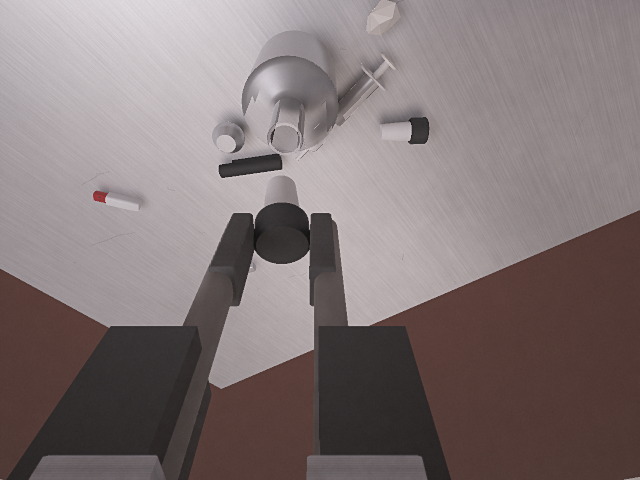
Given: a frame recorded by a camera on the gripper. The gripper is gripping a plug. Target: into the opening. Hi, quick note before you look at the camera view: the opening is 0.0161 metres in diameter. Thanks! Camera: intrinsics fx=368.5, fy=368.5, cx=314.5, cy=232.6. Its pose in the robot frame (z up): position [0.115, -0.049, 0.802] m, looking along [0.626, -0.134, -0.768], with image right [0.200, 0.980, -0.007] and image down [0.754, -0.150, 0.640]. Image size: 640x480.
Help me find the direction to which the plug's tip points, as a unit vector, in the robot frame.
[-0.06, -0.08, -1.00]
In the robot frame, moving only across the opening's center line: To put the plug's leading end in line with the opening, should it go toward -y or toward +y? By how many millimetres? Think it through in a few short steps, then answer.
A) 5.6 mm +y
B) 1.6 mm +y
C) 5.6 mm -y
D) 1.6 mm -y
Move to the right ≈ -1.6 mm, along [0.38, 0.93, 0.00]
Move away from the viewer ≈ 0.2 mm, along [0.93, -0.38, 0.00]
y: -1.6 × 0.93 + 0.2 × -0.38 = -1.6 mm
Answer: D
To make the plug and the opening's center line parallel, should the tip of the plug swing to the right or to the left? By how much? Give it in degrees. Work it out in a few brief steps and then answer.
Tip at (281, 187)
30 mm back along its center line: (282, 233)
If it were straight, that would be at (275, 231)
The difference has a component of 7.4 px to the right
At about 2.66 px/mm, that's 7.4 / 2.66 = 2.8 mm
Its tail end leans asin(2.8 / 30) = 5° that way, so its tip points to the left
Answer: Right, 5°
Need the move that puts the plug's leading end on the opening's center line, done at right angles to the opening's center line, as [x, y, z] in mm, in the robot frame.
[-0.4, -1.5, 0.0]
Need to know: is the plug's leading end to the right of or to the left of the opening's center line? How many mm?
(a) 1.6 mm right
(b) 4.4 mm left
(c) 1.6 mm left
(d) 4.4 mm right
a
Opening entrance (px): (285, 139)
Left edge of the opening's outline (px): (270, 137)
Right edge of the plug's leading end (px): (295, 189)
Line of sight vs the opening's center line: 26°
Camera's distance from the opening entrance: 20.5 cm
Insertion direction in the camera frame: [0.01, -0.64, 0.77]
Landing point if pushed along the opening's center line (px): (288, 139)
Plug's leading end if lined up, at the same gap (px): (277, 187)
